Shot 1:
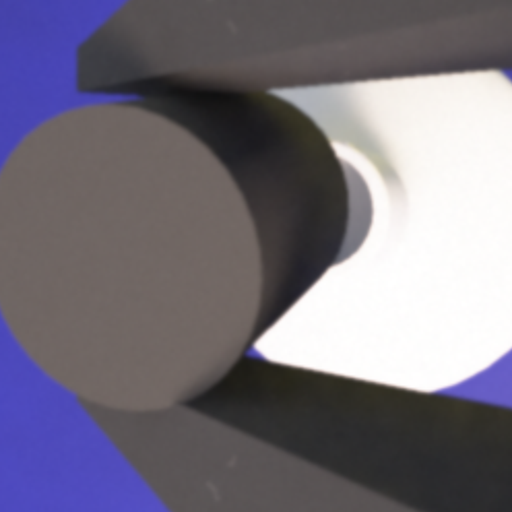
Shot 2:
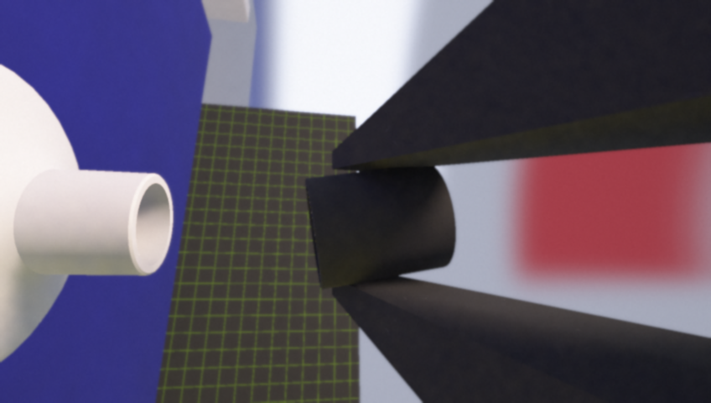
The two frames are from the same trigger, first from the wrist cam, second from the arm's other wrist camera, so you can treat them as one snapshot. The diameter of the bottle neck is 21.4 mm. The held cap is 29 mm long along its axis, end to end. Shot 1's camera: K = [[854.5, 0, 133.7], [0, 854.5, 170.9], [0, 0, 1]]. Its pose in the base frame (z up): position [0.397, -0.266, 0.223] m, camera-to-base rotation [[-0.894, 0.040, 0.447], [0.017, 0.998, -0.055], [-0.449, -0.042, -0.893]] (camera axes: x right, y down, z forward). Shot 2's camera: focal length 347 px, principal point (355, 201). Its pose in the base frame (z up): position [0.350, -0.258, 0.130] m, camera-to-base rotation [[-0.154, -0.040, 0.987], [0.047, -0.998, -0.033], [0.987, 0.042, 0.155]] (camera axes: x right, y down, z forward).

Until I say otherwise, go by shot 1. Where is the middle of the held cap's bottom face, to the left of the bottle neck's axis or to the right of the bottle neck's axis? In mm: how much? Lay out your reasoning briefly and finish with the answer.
Leading end at (235, 200), bottle neck at (313, 210)
Gap along the axis ≈ 33.6 mm
Pushed straight on, it lands at (314, 202)
Its miss has a component of 1.3 px right
Scale that way ≈ 6.78 px/mm
Offset = 1.3 / 6.78 = 0.2 mm
Answer: Right, 0.2 mm

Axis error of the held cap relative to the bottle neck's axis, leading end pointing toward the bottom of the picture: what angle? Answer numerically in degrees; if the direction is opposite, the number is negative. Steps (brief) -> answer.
Leading end at (235, 200)
20 mm back along its center line: (158, 237)
If it were straight, that would be at (158, 197)
The difference has a component of 40.1 px toward the bottom of the picture
At about 11.14 px/mm, that's 40.1 / 11.14 = 3.6 mm
Its tail end leans asin(3.6 / 20) = 10° that way, so its leading end points toward the top of the picture
Answer: -10

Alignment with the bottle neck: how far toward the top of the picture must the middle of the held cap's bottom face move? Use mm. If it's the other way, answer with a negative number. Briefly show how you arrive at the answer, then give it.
Leading end at (235, 200), bottle neck at (313, 210)
Gap along the axis ≈ 33.6 mm
Pushed straight on, it lands at (314, 202)
Its miss has a component of 7.4 px toward the top of the picture
Scale that way ≈ 6.87 px/mm
Offset = 7.4 / 6.87 = 1.1 mm
Answer: -1.1

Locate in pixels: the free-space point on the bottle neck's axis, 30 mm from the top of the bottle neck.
(244, 209)

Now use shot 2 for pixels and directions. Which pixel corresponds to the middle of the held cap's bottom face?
(312, 233)

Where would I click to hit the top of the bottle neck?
(155, 224)

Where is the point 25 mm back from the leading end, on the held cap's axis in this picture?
(416, 217)

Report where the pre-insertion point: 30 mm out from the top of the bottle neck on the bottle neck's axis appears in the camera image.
(297, 228)

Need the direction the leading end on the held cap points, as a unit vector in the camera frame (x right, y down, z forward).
[-0.98, 0.14, -0.16]

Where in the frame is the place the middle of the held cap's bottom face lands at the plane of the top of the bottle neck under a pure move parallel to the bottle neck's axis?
(154, 229)

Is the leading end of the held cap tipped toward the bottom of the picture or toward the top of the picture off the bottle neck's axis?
Down

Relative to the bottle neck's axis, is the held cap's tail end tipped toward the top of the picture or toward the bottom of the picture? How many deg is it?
Up, 10 degrees
